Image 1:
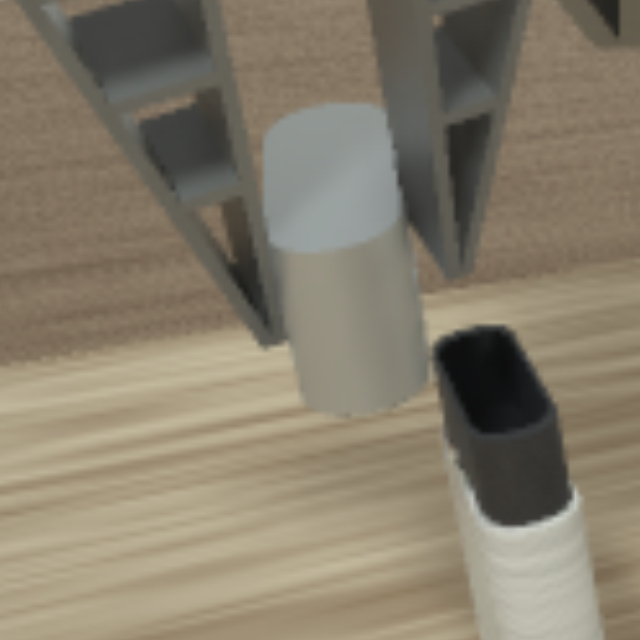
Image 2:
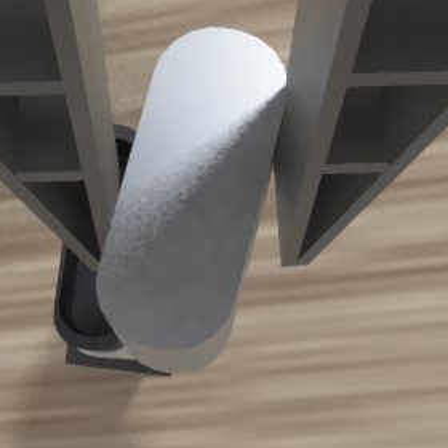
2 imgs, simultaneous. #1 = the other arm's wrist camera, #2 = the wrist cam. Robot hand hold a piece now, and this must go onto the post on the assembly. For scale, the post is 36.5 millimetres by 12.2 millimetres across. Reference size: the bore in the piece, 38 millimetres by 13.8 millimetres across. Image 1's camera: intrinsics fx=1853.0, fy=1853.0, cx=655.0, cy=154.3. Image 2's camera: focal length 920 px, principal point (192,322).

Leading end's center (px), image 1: (361,329)
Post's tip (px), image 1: (491,379)
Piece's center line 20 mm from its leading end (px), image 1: (334,197)
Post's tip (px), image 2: (101,236)
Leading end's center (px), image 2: (197,236)
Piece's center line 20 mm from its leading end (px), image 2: (194,193)
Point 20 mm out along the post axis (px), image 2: (81,216)
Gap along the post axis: 12.0 mm
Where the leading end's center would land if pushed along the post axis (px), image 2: (199,246)
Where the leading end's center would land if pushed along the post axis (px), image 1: (378,409)

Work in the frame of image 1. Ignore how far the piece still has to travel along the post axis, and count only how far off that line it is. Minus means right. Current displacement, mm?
15.6 mm

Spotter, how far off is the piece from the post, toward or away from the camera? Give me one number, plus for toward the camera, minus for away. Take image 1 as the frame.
+1.8 mm

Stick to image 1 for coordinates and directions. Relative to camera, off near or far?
Near

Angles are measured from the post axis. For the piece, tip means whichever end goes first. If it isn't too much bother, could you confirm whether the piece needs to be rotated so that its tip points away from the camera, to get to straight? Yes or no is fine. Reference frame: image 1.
No

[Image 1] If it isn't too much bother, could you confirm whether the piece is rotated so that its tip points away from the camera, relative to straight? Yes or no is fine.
Yes

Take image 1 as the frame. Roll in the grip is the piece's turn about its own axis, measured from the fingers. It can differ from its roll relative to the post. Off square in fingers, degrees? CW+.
+16°

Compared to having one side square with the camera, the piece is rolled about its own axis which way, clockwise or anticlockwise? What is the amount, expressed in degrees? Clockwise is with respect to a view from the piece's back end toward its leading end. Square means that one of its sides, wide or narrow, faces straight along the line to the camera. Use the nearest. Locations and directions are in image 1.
Clockwise, 3°

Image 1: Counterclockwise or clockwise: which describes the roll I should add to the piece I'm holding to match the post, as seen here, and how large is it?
Counterclockwise, 7°.
